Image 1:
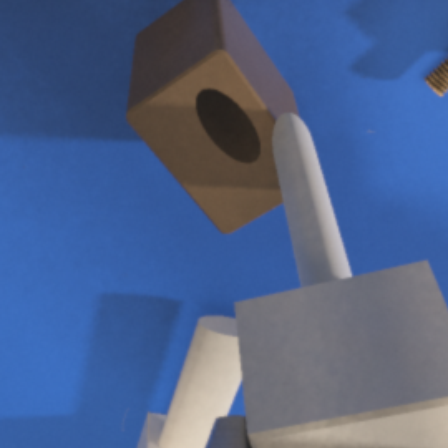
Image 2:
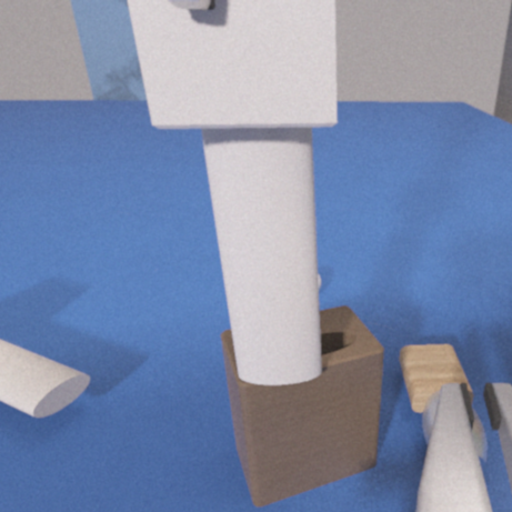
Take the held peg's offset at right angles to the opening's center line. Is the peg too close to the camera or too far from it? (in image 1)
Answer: Too far

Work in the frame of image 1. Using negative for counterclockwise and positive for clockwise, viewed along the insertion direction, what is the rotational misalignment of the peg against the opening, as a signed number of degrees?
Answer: +19.8°

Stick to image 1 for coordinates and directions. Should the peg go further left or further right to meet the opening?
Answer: left

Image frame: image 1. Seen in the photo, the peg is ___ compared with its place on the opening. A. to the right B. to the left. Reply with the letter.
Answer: A
